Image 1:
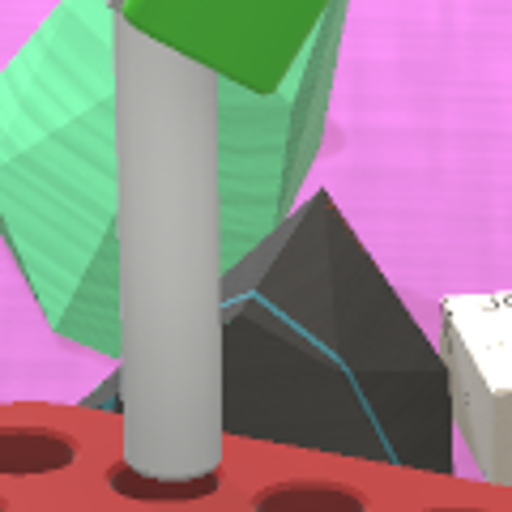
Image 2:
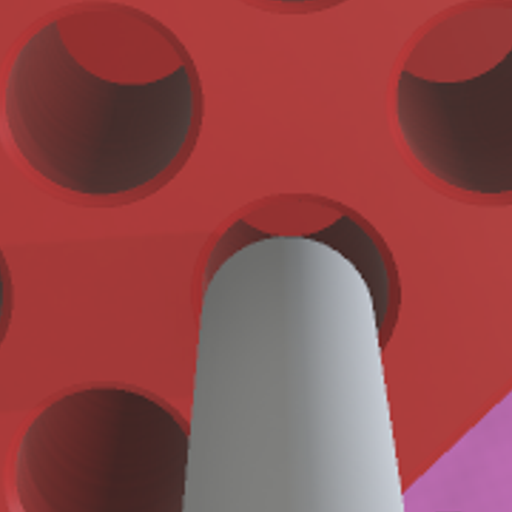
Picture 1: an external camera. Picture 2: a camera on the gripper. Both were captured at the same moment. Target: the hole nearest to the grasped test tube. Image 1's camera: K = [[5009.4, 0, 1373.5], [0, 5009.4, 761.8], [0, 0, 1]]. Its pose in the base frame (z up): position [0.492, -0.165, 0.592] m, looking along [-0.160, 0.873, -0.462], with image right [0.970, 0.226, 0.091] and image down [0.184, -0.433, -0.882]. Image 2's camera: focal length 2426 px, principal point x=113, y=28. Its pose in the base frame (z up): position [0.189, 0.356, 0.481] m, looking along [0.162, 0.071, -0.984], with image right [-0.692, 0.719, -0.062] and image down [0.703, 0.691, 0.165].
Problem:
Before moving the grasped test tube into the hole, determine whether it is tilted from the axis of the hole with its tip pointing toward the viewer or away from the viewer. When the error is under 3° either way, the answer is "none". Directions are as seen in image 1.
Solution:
none
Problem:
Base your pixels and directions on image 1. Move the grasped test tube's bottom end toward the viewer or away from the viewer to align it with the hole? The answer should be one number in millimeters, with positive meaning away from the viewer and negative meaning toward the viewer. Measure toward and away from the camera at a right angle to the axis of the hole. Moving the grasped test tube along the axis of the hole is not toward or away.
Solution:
0.3
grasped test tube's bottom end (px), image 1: x=173, y=461
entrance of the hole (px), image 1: x=165, y=477
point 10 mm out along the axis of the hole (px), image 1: x=163, y=407
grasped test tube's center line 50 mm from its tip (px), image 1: x=166, y=104
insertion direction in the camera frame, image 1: [-0.09, 0.88, 0.46]
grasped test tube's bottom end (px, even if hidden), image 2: x=287, y=316
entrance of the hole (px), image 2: x=295, y=294
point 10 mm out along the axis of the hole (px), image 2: x=297, y=333
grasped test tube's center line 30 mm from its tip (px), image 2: x=291, y=453
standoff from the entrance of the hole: 2.3 mm
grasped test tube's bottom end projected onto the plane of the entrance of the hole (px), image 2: x=287, y=307
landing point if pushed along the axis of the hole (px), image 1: x=174, y=477
